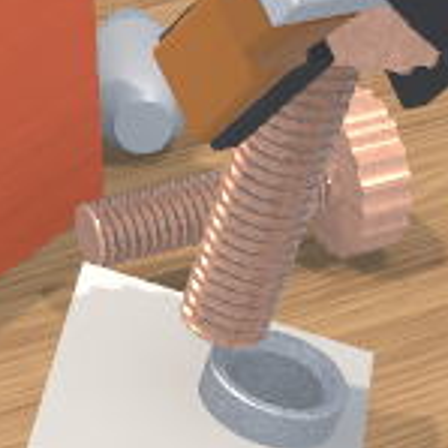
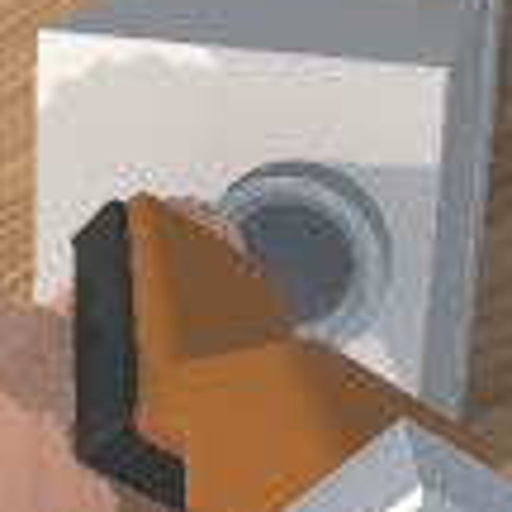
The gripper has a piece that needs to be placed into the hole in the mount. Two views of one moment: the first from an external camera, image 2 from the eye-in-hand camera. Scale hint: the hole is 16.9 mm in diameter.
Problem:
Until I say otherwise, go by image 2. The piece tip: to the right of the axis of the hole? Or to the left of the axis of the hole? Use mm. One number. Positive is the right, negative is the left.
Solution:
-12
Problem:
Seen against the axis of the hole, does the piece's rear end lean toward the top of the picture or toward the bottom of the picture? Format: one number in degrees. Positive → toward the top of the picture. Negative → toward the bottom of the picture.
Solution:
0
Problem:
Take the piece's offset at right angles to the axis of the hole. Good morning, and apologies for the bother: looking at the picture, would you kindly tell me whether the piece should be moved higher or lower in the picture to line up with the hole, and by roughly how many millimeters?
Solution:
Lower, by 2 mm
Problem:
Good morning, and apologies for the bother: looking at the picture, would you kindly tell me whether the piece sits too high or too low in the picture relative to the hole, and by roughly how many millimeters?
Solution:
Too high, by 2 mm
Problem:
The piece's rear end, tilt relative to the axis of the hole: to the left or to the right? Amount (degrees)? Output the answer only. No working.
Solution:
0°
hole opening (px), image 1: (279, 371)
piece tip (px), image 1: (222, 322)
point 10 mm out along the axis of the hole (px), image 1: (297, 324)
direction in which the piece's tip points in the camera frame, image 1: [-0.30, 0.72, 0.62]
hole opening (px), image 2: (286, 271)
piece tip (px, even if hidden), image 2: (187, 253)
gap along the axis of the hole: 4 mm
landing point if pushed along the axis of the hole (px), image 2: (197, 241)
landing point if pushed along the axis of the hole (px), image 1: (215, 343)
